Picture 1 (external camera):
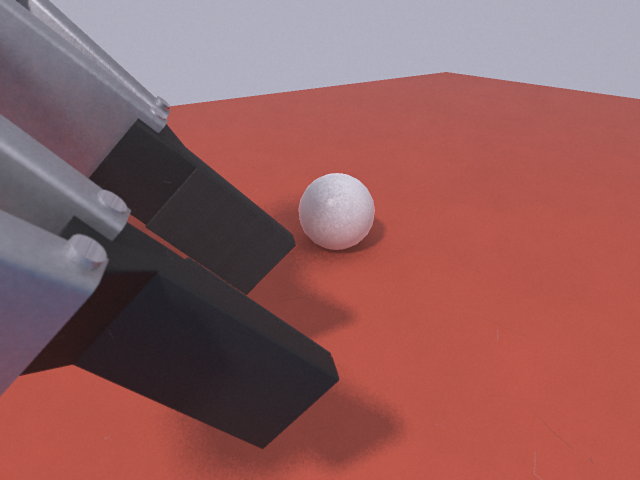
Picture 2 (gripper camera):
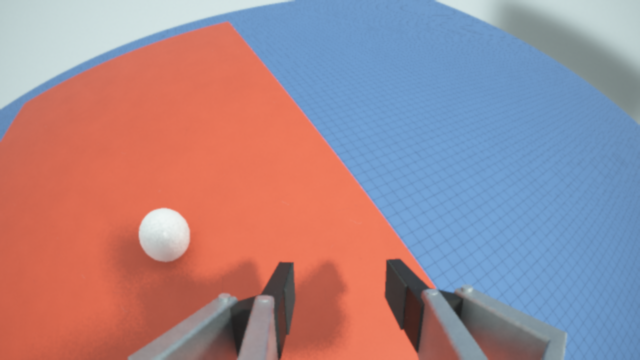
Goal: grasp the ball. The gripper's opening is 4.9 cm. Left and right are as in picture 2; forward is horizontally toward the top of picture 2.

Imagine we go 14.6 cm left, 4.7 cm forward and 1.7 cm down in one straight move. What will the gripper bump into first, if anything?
The ball
